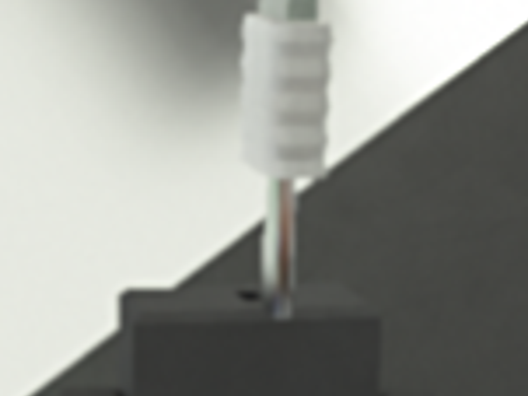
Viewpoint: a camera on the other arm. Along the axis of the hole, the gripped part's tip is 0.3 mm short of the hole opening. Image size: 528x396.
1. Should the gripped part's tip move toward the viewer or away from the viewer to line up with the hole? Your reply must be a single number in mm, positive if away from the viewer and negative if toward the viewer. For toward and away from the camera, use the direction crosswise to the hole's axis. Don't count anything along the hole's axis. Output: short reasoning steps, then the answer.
Tip at [276, 311], hole at [249, 295]
Gap along the axis ≈ 0.3 mm
Pushed straight in, it lands at [276, 314]
Its miss has a component of 18.1 px toward the viewer
Scale that way ≈ 2.06 px/mm
Offset = 18.1 / 2.06 = 8.8 mm
Answer: 8.8

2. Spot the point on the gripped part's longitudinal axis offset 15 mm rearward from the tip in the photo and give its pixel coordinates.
[282, 158]

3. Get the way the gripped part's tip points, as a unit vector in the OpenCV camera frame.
[-0.03, 0.98, 0.20]

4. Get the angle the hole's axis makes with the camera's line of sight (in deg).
79°

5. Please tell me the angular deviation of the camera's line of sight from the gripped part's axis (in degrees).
74°

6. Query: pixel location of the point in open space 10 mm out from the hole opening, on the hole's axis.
[251, 198]

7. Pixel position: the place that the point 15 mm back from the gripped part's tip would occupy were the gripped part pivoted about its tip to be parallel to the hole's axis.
[278, 156]

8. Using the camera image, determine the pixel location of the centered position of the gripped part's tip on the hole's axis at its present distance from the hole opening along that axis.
[249, 292]
